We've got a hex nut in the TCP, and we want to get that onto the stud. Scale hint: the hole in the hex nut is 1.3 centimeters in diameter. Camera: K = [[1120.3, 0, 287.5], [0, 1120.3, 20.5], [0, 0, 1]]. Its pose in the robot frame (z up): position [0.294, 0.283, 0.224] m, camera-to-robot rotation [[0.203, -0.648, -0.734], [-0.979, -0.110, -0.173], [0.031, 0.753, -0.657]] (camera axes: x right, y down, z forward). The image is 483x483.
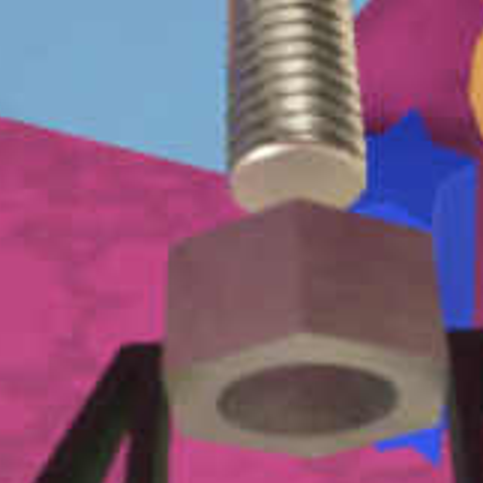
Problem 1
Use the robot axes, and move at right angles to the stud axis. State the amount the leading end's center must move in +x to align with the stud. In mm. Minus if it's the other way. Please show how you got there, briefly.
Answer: Move right ≈ -0.1 mm, along [0.23, -0.97, 0.00]
Move away from the camera ≈ 0.8 mm, along [-0.97, -0.23, 0.00]
x: -0.1 × 0.23 + 0.8 × -0.97 = -0.8 mm
Final answer: -0.8
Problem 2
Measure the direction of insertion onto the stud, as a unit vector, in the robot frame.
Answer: [0.00, 0.00, -1.00]
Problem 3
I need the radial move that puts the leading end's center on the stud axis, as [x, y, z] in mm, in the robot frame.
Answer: [-0.8, -0.1, 0.0]
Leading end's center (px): [302, 272]
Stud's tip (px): [296, 186]
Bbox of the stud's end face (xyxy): [226, 146, 366, 223]
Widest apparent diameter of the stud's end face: 140 px
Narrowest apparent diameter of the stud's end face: 76 px
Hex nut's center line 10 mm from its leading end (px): [307, 399]
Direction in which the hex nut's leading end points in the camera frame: [-0.03, -0.75, 0.66]
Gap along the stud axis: 8.2 mm
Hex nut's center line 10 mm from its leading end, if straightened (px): [307, 399]
